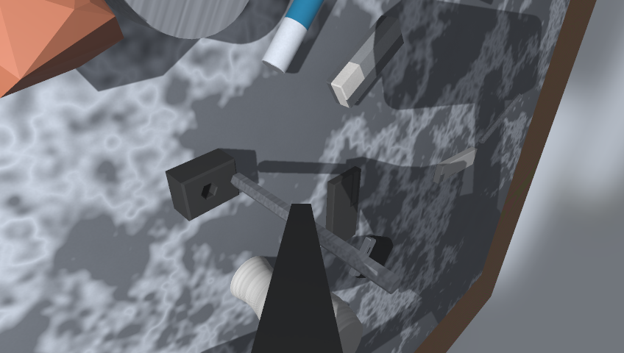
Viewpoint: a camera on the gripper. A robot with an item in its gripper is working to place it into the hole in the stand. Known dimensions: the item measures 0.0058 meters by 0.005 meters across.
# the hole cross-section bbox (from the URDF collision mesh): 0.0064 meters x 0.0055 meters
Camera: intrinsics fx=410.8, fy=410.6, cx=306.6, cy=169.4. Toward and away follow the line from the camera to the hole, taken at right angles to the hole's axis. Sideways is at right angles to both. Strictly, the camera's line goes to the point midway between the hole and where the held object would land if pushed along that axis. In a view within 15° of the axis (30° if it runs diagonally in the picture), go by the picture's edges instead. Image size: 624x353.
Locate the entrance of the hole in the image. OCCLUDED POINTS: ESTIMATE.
x=209, y=191
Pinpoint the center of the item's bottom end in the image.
x=236, y=178
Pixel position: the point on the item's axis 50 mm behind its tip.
x=330, y=242
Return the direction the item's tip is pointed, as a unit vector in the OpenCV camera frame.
[-0.70, -0.39, 0.60]
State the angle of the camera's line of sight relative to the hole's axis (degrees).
43.5°
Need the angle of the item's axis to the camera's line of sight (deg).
45.4°
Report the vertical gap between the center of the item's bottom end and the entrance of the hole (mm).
2.3 mm
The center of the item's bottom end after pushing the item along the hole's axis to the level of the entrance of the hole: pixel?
x=232, y=176
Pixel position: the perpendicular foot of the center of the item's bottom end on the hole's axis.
x=212, y=193
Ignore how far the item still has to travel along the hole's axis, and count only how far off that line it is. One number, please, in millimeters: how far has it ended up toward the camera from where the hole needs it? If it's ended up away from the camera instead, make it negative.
-5.4 mm
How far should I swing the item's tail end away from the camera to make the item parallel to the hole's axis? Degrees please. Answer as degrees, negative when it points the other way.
0.0
